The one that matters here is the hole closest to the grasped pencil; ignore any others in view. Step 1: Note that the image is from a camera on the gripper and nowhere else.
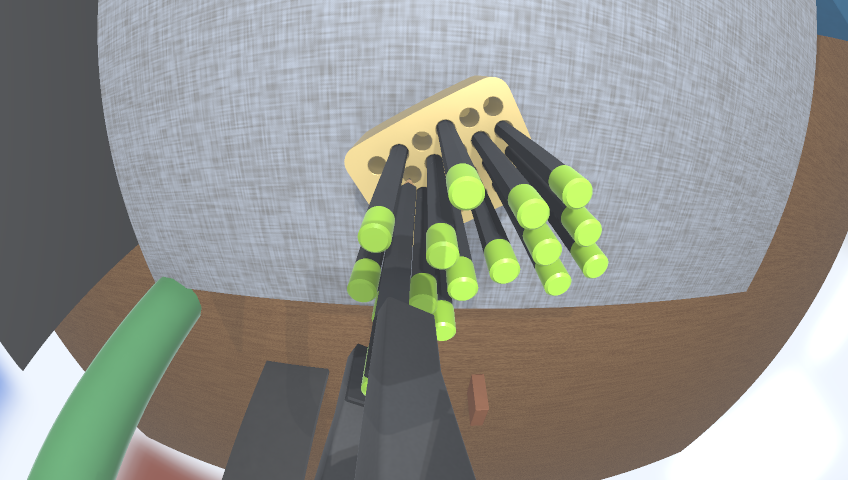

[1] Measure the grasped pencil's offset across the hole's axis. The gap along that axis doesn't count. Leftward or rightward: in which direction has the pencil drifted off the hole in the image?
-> Leftward

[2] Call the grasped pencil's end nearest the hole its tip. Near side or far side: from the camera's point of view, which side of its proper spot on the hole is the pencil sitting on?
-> Far side

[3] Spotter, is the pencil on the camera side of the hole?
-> No
